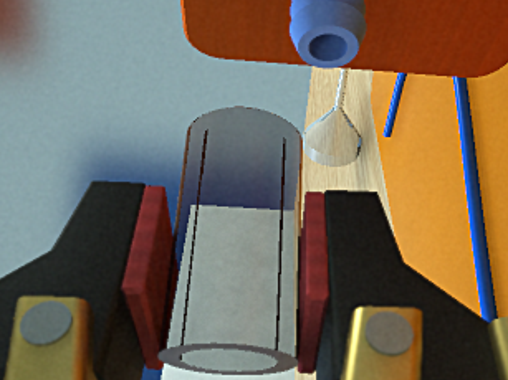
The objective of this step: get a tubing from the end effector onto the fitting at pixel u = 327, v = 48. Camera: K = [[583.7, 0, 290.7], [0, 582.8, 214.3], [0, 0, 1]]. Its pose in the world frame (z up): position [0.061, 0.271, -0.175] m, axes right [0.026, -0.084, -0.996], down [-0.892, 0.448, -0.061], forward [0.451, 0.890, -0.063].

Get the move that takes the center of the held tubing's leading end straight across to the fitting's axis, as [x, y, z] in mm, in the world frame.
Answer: [0.0, -6.8, -11.3]

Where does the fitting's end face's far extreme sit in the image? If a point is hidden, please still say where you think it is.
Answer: (325, 68)

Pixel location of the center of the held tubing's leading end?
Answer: (245, 141)

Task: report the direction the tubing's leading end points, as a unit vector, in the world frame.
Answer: [1.00, 0.00, 0.00]

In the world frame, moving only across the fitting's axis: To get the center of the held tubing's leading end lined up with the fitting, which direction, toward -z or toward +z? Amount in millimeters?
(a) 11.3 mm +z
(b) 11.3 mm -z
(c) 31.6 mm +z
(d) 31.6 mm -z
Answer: b

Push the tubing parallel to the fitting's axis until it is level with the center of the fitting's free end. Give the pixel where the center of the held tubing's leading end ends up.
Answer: (250, 72)

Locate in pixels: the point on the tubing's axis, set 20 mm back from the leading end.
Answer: (235, 268)

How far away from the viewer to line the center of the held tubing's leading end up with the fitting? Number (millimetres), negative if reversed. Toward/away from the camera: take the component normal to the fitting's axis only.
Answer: -6.2

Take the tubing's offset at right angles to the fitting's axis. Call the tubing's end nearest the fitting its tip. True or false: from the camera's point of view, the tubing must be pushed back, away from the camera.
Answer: False

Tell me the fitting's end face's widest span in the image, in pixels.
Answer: 61

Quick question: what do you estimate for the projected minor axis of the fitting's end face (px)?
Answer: 43

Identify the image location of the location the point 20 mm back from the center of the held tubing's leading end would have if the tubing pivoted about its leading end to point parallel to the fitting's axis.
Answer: (235, 268)

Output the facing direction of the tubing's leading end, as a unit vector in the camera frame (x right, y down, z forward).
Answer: [0.03, -0.89, 0.45]

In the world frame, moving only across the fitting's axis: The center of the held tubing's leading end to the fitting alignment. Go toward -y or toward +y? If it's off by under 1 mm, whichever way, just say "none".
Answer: -y

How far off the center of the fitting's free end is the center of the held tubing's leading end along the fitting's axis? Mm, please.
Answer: 12.8 mm

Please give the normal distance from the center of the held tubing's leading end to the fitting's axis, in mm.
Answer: 13.2
